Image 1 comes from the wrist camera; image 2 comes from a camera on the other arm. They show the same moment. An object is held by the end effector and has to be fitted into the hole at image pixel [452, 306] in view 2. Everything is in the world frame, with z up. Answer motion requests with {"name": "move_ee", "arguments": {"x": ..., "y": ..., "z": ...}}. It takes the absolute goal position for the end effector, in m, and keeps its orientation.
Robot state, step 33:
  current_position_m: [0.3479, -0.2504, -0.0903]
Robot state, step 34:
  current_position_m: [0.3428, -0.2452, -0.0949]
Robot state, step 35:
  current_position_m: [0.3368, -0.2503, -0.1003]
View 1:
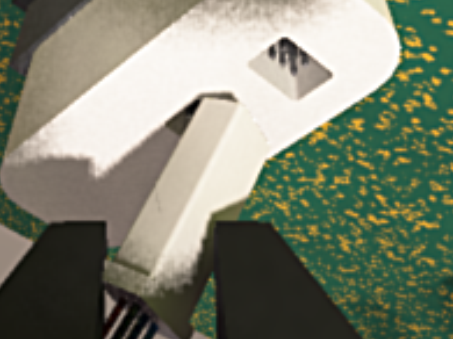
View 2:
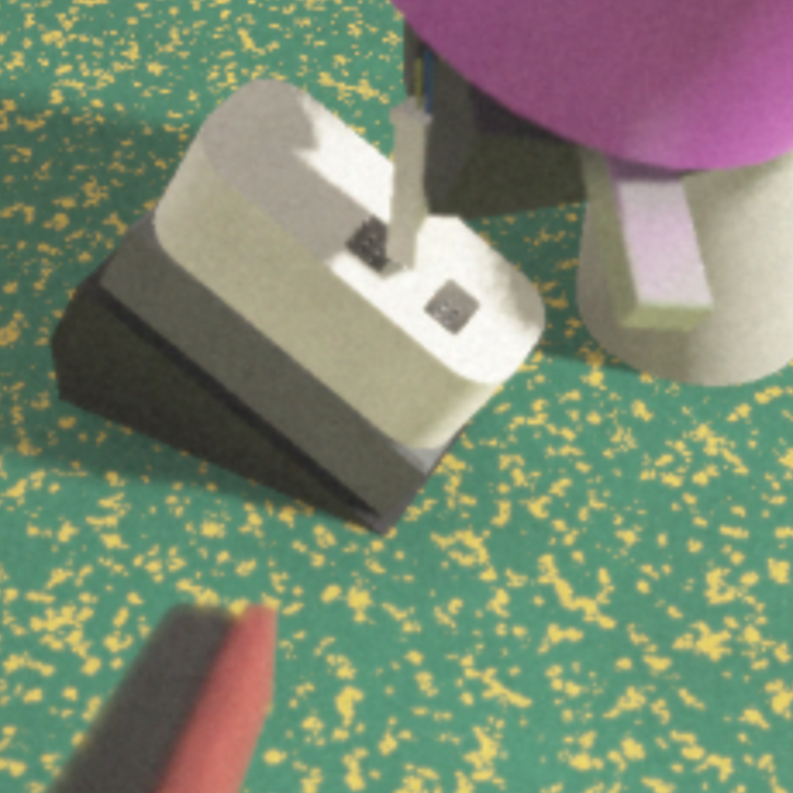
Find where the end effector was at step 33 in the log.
[0.3479, -0.2504, -0.0903]
